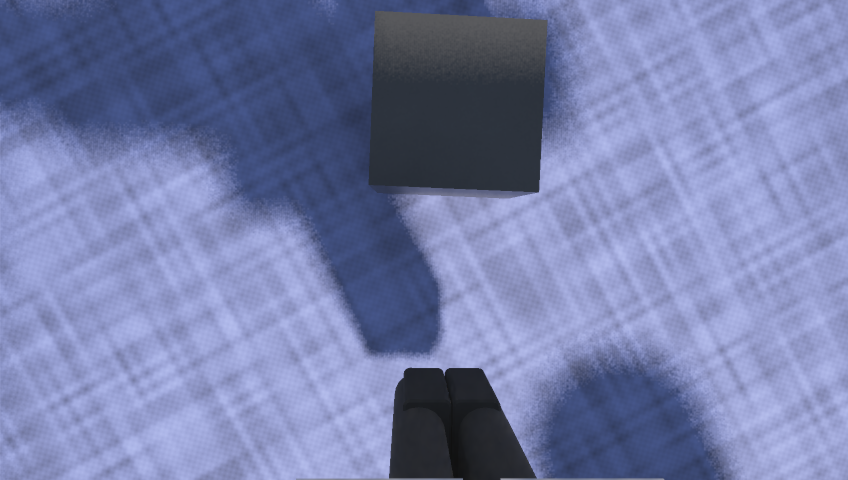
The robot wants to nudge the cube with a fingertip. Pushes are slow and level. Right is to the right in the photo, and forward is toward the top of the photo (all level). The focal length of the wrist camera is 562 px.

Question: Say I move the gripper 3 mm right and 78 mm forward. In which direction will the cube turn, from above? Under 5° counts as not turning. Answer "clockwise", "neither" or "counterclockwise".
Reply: neither

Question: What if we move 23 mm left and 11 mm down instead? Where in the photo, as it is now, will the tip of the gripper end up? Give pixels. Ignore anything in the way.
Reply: (354, 407)

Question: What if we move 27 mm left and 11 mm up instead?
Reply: (330, 439)

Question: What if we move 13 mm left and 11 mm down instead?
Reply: (394, 406)

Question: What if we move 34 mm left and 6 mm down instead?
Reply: (313, 413)

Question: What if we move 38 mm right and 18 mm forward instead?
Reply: (592, 346)

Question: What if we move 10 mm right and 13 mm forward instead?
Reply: (482, 367)
